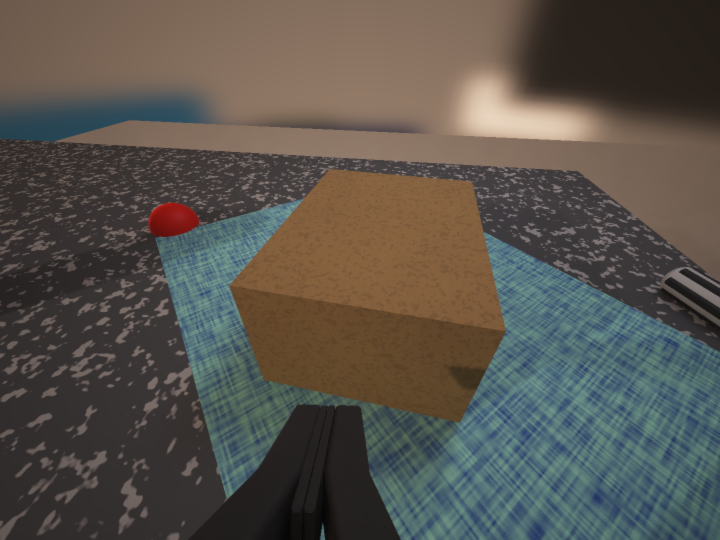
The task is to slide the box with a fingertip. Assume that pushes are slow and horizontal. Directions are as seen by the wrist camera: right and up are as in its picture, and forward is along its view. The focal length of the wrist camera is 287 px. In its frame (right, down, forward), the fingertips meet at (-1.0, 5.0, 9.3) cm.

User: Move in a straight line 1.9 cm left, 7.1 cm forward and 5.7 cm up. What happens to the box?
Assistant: It slides, and turns clockwise by about 15° (seen from above).
